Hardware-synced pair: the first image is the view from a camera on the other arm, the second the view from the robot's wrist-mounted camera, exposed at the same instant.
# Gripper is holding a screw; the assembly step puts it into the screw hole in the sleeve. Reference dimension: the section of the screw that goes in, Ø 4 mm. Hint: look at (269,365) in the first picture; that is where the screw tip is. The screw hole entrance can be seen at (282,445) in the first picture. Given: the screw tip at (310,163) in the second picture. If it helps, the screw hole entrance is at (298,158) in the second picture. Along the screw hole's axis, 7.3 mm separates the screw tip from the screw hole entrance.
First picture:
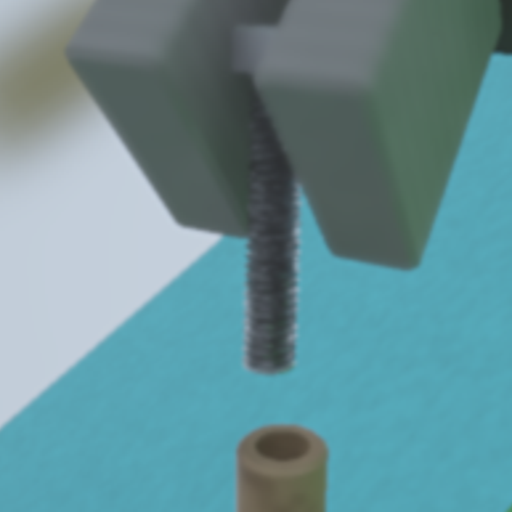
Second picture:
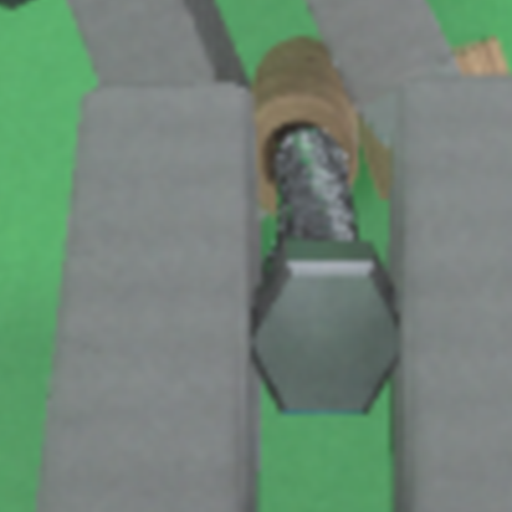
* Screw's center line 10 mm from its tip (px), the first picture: (273,235)
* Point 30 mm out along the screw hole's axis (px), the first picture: (291,56)
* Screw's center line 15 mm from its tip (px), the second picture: (319,259)
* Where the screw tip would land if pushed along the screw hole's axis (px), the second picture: (310,138)
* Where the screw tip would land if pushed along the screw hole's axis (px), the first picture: (267,450)
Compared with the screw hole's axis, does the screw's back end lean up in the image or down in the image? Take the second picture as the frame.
Down
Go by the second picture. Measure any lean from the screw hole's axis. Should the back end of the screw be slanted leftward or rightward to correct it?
It should be slanted leftward.
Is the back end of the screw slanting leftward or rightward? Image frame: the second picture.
It slants rightward.
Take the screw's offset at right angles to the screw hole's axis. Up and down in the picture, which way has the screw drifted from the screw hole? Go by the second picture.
Up
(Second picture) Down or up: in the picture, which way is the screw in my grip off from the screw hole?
up
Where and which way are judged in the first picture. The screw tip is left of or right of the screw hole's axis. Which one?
Left
